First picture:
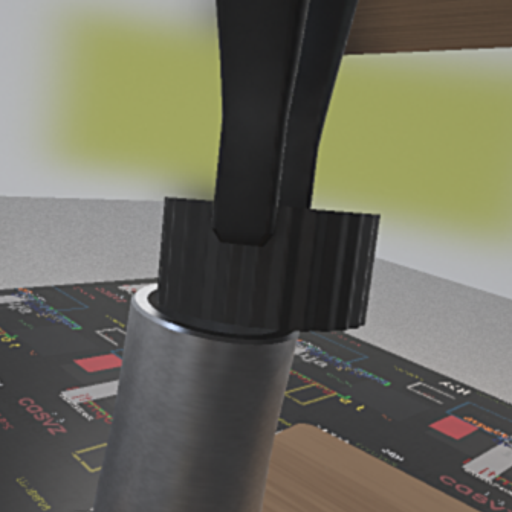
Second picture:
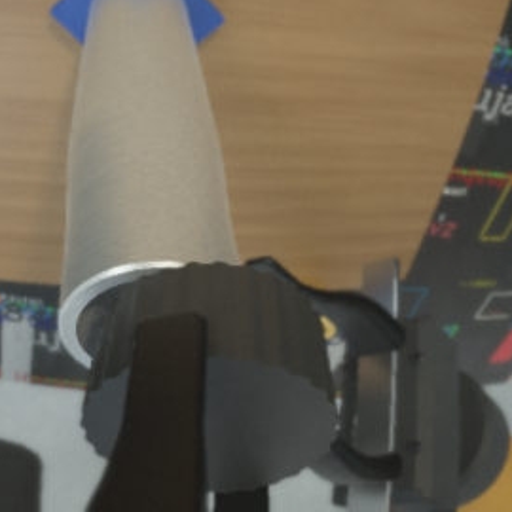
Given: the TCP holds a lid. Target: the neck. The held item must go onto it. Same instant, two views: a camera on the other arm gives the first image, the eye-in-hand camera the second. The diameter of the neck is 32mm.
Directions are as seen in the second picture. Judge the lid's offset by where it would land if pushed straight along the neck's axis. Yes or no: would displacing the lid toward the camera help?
Yes
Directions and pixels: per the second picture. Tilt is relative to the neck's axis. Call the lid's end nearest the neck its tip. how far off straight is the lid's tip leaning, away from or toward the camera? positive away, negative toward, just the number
+4°
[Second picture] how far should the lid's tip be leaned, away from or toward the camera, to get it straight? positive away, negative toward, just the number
-4°
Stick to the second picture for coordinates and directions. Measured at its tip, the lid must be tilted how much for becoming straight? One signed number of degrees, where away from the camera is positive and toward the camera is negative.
-4°
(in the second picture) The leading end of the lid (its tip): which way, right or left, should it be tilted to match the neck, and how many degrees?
Left, 8°
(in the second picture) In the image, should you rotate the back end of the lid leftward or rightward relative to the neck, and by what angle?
Rightward, 8°
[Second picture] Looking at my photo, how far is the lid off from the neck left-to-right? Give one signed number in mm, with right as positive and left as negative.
+9 mm
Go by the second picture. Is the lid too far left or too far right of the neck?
right
